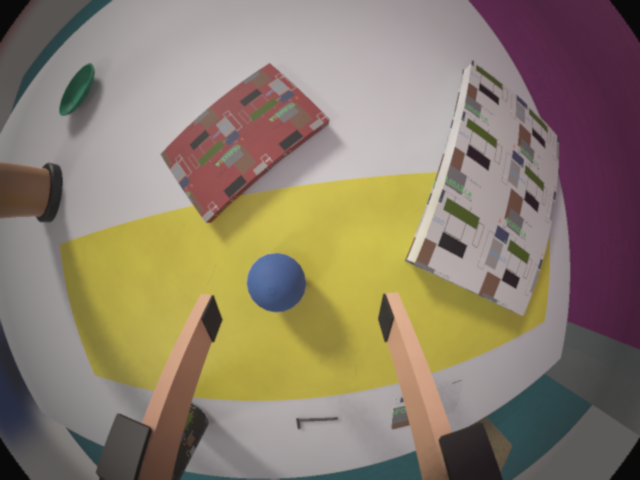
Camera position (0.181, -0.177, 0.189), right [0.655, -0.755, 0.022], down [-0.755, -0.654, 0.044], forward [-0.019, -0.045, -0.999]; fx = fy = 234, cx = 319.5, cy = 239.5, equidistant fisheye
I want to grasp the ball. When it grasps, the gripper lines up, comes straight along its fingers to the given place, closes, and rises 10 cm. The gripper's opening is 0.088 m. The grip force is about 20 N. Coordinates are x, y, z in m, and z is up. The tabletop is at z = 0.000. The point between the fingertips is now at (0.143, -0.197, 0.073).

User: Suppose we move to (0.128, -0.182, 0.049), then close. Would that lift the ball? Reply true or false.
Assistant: false

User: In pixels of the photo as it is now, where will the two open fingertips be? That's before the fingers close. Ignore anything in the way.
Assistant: (204, 295) and (336, 297)
